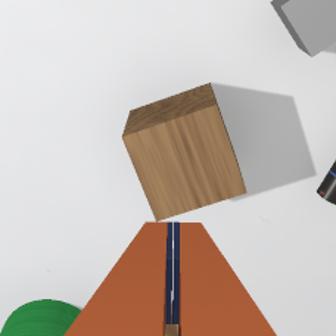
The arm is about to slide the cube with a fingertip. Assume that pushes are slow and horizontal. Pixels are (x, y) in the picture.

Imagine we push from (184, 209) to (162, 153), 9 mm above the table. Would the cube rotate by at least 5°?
Yes.
